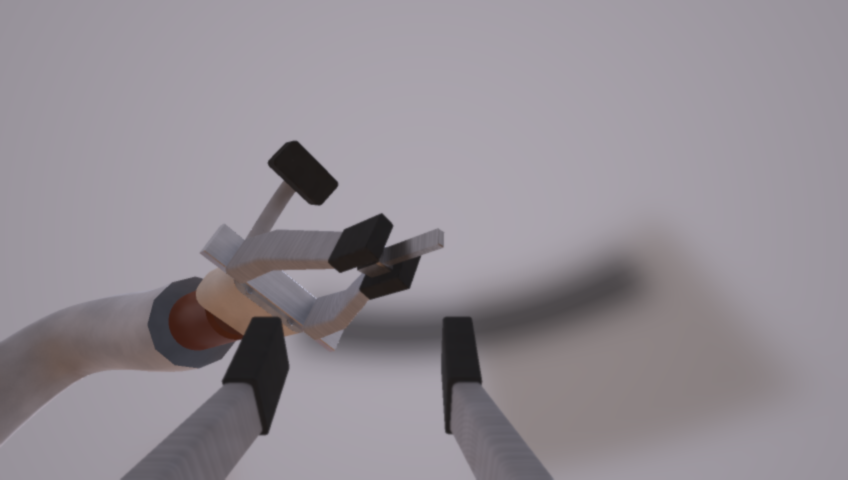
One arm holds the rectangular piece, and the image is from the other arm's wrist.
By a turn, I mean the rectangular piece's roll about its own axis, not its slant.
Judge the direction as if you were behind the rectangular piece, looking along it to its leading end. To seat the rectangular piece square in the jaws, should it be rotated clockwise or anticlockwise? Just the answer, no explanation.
Anticlockwise

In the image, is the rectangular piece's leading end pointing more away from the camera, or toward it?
Toward

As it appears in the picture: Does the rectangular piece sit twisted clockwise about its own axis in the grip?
No

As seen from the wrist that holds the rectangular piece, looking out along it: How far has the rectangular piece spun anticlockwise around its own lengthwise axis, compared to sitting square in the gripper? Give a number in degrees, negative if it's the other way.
-18
